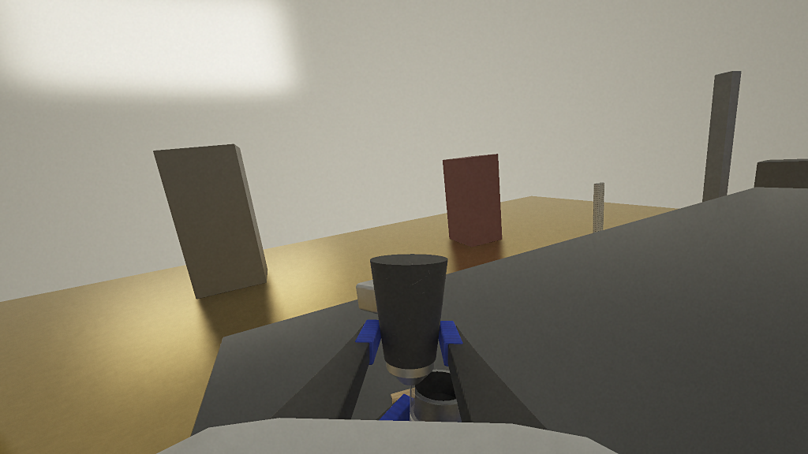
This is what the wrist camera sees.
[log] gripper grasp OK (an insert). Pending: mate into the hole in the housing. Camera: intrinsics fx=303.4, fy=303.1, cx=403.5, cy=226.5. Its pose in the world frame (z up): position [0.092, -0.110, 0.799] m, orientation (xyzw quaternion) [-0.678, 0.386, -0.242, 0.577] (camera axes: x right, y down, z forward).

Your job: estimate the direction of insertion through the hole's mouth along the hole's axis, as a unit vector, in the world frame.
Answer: [-0.20, 0.00, -0.98]
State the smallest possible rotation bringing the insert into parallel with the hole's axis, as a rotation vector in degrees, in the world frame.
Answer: [2, -1, 0]
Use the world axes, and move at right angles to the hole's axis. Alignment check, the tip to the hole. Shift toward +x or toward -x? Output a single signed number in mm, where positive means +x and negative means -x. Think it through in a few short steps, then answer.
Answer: Move to the right ≈ 13.3 mm, along [0.53, -0.84, -0.10]
Move away from the viewer ≈ -2.7 mm, along [0.83, 0.54, -0.16]
x: 13.3 × 0.53 + -2.7 × 0.83 = 4.8 mm
Final answer: 4.8
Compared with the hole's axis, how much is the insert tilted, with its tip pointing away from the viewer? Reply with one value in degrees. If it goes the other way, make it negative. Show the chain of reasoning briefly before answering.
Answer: If it were straight, the insert would be seen about 60° from end-on
It's seen about 61° from end-on
Its tail end leans 61 - 60 = 1° away from the viewer, so its tip points toward the viewer
Final answer: -1
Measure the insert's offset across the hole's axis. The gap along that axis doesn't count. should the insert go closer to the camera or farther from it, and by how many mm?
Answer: closer to the camera, 2.7 mm
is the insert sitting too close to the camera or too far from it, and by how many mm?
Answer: too far from the camera, 2.7 mm
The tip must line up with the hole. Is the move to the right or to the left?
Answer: right
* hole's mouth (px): [440, 384]
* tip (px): [410, 379]
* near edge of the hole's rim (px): [441, 400]
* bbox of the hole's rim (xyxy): [414, 371, 465, 400]
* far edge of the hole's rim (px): [439, 371]
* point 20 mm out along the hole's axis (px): [440, 340]
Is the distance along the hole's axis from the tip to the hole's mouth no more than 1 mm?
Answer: yes
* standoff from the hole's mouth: 0.3 mm
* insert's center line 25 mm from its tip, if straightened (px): [410, 325]
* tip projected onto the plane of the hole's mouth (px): [410, 380]
